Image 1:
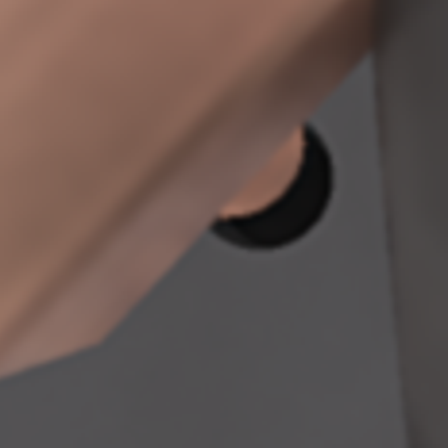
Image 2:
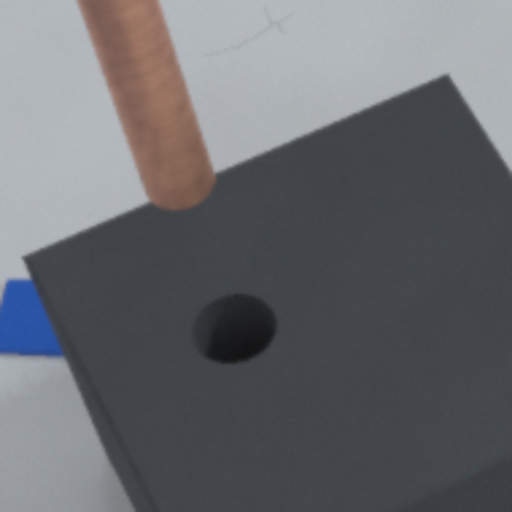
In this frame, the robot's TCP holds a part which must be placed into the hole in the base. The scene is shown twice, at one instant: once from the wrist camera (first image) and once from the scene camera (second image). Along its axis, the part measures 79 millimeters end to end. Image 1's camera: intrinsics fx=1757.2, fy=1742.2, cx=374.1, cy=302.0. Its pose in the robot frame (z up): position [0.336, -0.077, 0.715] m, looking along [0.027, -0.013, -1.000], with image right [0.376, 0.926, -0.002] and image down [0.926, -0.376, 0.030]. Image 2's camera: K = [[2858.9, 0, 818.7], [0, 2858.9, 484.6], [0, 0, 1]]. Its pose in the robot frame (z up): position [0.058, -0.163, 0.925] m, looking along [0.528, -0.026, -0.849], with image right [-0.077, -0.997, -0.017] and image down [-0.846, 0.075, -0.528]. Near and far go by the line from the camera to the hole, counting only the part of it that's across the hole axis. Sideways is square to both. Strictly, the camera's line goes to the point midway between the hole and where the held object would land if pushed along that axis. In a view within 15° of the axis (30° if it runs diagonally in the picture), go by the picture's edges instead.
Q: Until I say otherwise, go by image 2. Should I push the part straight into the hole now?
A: Yes. It's lined up and straight, so guide it straight in.
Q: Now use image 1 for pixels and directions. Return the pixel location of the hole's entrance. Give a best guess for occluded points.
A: (260, 177)
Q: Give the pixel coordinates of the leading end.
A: (226, 140)
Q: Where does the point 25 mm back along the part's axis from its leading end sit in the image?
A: (189, 112)
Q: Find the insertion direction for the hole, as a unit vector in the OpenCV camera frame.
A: [0.00, -0.03, 1.00]
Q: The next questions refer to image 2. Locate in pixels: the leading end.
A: (179, 181)
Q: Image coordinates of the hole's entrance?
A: (234, 328)
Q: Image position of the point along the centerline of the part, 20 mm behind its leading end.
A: (149, 93)
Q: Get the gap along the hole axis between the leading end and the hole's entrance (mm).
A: 39.0
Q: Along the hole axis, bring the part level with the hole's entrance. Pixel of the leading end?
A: (230, 333)
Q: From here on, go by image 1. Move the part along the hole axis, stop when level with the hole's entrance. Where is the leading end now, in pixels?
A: (263, 167)
